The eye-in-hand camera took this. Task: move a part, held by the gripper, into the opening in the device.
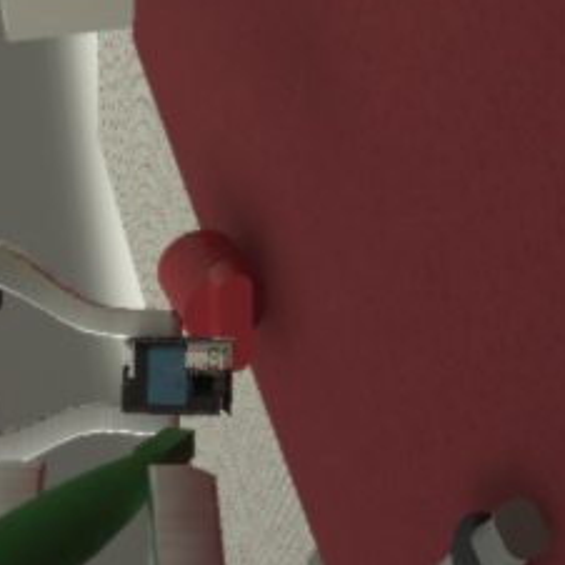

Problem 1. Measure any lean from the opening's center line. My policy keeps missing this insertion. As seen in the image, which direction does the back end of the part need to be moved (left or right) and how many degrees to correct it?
Right, 11 degrees

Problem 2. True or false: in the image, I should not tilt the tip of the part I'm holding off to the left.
False

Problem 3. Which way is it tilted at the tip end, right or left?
right
